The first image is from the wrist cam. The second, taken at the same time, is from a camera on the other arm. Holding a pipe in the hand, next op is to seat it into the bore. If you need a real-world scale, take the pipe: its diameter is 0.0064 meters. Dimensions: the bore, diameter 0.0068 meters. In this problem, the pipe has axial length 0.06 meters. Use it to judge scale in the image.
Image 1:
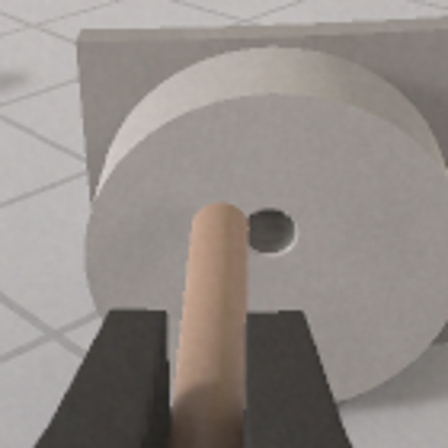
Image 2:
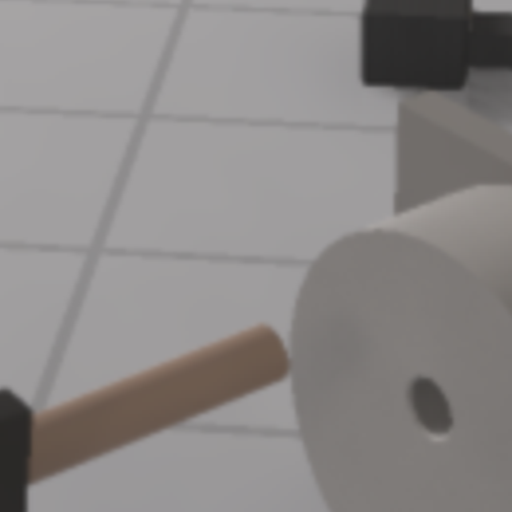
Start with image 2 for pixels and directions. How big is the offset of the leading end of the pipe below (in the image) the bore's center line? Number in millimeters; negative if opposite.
-12.0

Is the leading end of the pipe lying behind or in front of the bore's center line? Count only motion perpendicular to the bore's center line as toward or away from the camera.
In front

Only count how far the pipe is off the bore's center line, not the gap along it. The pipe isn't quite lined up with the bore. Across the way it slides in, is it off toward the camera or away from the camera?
toward

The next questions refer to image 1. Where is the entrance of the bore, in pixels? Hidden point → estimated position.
(269, 233)

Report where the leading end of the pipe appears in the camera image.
(220, 227)

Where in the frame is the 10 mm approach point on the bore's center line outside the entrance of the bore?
(270, 272)

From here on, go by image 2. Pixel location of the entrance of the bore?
(428, 408)

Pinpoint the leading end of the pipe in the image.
(270, 352)

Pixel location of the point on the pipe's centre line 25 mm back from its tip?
(68, 435)

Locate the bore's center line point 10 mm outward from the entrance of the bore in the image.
(357, 439)

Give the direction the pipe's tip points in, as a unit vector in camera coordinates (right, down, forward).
[0.79, -0.32, 0.53]

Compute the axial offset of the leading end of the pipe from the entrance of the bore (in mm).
17.6 mm

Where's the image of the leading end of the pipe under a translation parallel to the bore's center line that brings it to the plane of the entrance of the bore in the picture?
(400, 299)

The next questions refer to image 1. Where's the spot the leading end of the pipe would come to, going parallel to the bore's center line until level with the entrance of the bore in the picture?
(224, 159)

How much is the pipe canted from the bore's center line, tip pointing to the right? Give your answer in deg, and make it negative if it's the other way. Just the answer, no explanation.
0

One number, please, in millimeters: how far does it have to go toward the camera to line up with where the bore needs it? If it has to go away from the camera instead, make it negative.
-10.9 mm

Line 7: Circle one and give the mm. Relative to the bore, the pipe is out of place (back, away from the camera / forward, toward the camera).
Forward, toward the camera, 10.9 mm
